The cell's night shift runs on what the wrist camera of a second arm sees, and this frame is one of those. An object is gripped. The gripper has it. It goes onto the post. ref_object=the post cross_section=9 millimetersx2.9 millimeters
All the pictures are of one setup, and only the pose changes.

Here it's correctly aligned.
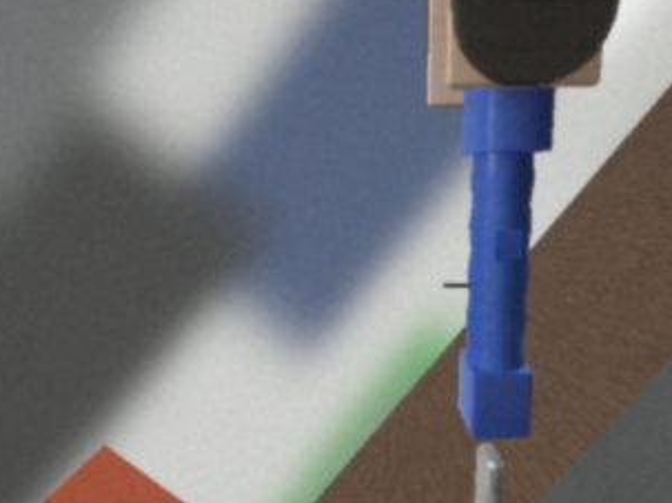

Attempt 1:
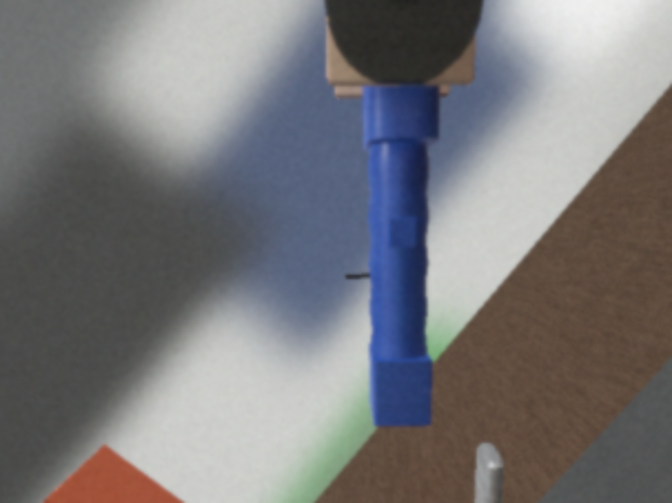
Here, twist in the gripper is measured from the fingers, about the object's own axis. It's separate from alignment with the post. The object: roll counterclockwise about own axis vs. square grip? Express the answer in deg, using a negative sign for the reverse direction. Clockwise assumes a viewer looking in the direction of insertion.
2.1

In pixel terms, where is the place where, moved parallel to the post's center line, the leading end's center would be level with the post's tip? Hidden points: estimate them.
[398, 451]

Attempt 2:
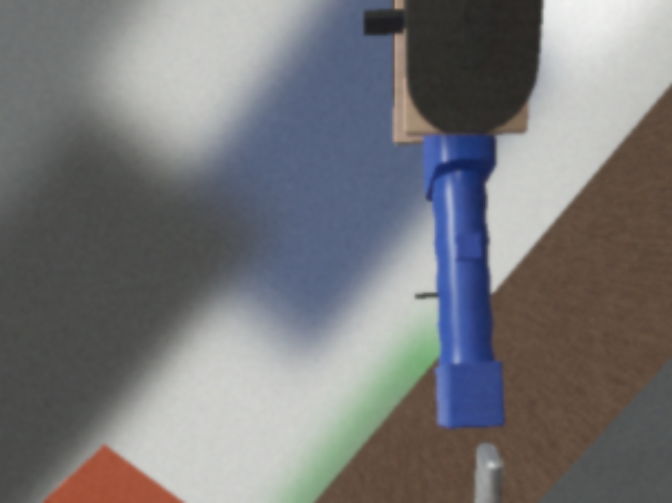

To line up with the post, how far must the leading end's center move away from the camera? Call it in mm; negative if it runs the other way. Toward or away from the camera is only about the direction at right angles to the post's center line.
-2.6

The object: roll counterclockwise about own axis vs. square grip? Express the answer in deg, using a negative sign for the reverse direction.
0.7

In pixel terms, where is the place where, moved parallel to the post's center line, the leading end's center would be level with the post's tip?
[469, 444]

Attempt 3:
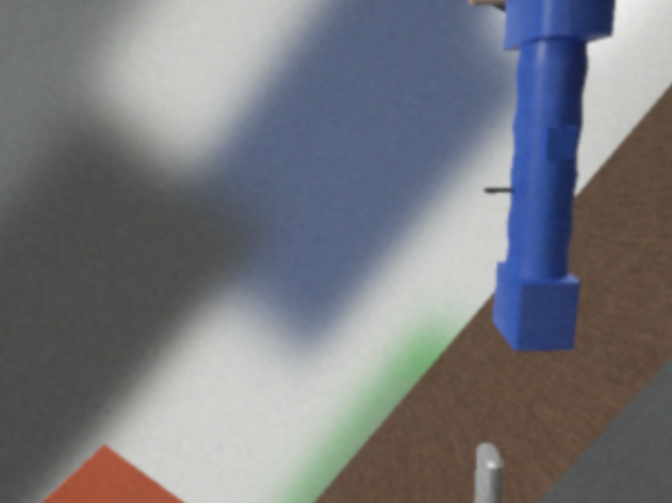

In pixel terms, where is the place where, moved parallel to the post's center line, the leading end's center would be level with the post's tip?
[524, 452]

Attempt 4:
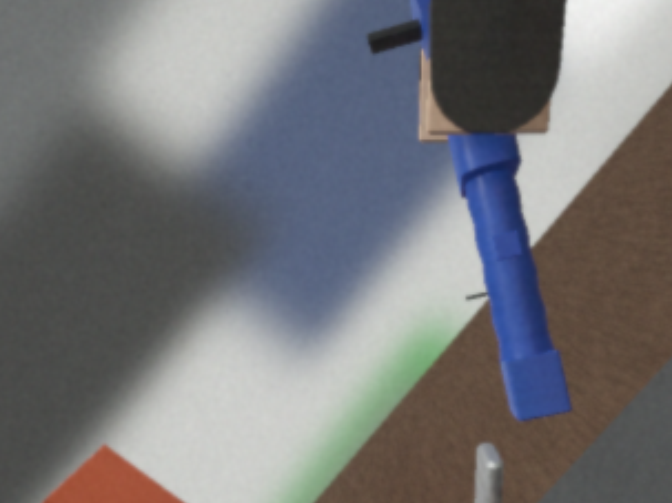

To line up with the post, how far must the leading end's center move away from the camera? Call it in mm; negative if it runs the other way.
-10.4

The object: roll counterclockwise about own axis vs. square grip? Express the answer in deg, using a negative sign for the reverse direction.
-2.1

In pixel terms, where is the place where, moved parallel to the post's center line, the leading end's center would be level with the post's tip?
[538, 432]

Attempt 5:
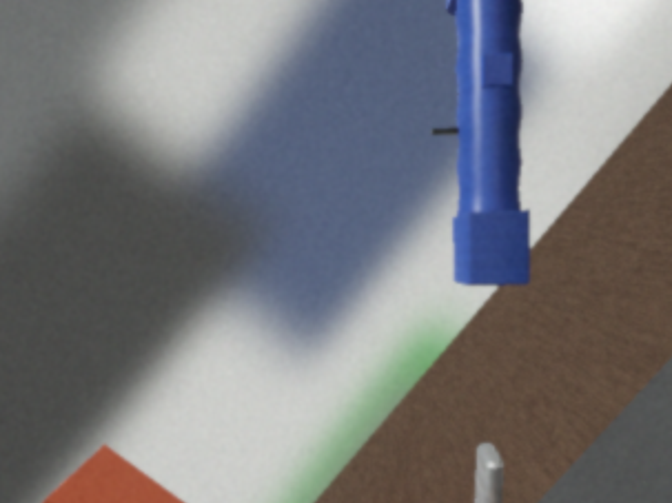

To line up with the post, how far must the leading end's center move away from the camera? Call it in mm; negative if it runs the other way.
1.7

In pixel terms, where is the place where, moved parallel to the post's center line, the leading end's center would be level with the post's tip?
[481, 456]

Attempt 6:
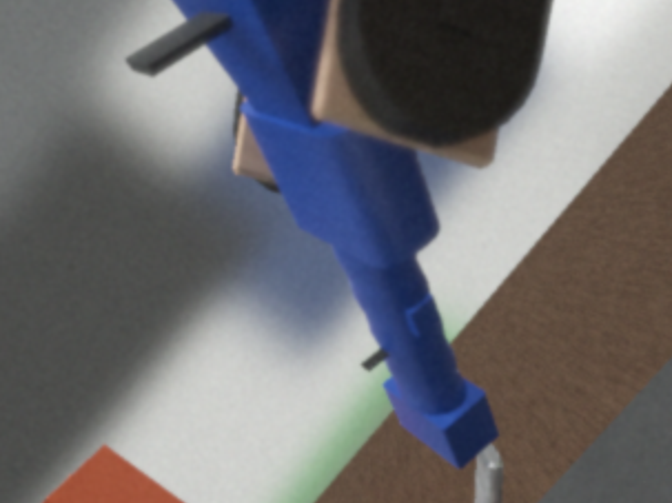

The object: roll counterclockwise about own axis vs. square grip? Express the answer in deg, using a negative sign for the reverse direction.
-1.8

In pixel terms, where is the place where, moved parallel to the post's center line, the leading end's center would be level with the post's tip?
[448, 451]
